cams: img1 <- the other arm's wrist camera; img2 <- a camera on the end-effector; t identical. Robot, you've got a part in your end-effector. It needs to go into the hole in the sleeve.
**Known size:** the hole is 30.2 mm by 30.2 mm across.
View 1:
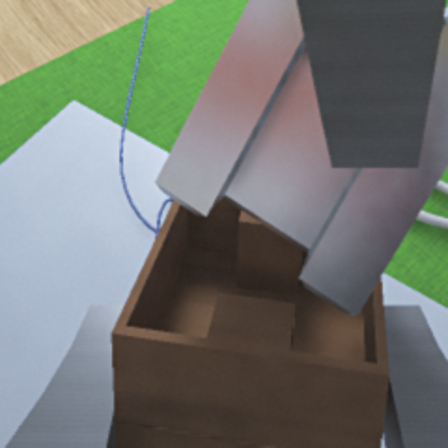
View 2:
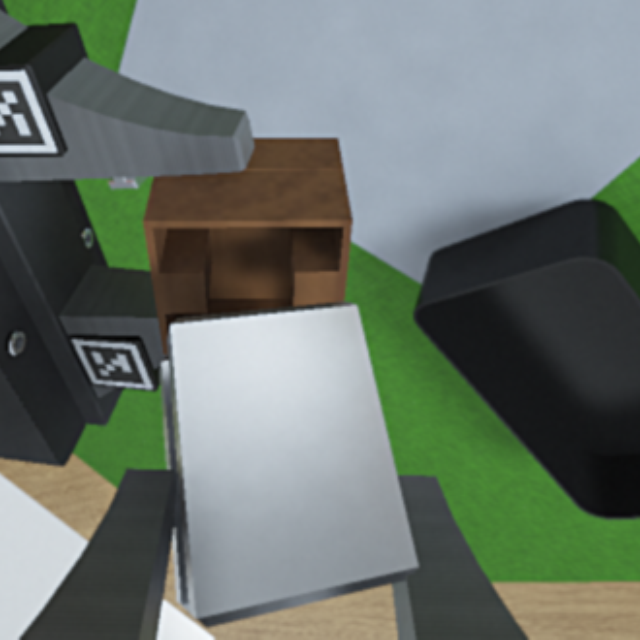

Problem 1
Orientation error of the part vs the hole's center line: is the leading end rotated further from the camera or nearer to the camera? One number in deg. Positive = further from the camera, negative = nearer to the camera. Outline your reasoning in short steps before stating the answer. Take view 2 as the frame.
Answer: If it were straight, the part would be seen about 51° from end-on
It's seen about 75° from end-on
Its back end leans 75 - 51 = 24° further from the camera, so its leading end points nearer to the camera
So: -24

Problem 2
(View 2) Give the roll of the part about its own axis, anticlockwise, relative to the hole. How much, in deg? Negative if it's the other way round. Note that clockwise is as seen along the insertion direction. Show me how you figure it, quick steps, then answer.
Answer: Across its leading end, its midline runs from [171, 342] to [322, 325]
Matched to the hole, that would run from [171, 346] to [324, 322]
So it's rolled about 10° clockwise
So: -10

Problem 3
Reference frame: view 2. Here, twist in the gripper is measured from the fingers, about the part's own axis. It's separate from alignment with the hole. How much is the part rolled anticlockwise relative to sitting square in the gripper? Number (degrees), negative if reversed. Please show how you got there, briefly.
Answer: Across its leading end, its midline runs from [171, 342] to [322, 325]
Square in the fingers, that would run from [172, 347] to [325, 321]
So it's rolled about 13° clockwise
So: -13

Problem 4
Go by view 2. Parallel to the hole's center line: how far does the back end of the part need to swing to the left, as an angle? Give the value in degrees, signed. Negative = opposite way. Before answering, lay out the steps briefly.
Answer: Leading end at [249, 334]
30 mm back along its center line: [280, 545]
If it were straight, that would be at [245, 528]
The difference has a component of 38.0 px to the right
At about 7.59 px/mm, that's 38.0 / 7.59 = 5.0 mm
Its back end leans asin(5.0 / 30) = 10° that way, so its leading end points to the left
So: +10

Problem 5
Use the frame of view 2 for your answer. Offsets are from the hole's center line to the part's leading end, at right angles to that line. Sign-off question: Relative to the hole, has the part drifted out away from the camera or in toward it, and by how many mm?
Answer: Out away from the camera, 0.9 mm

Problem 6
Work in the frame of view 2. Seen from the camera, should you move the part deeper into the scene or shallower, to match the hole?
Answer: Shallower

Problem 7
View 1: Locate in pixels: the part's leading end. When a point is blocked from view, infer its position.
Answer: [273, 210]

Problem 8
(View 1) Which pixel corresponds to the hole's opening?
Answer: [264, 258]

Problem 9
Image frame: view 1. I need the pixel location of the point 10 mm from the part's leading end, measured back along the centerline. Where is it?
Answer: [307, 150]

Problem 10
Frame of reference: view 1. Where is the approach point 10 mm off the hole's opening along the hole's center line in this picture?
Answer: [266, 197]

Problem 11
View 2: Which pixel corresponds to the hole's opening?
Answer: [250, 293]

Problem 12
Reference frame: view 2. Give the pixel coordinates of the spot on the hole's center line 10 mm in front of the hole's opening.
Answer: [249, 340]

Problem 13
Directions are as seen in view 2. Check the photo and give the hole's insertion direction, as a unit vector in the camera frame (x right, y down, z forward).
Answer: [-0.02, -0.59, 0.81]

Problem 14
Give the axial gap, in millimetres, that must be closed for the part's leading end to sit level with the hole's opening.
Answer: 8.0 mm

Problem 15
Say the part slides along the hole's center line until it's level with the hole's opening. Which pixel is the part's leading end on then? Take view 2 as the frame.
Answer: [250, 297]

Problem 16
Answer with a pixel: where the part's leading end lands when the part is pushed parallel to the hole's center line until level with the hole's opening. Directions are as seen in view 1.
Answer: [270, 259]

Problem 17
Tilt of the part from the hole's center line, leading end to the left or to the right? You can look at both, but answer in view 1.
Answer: Left

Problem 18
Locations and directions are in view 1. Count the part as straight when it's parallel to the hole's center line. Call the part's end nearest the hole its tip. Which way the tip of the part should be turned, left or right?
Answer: It should be turned to the right.
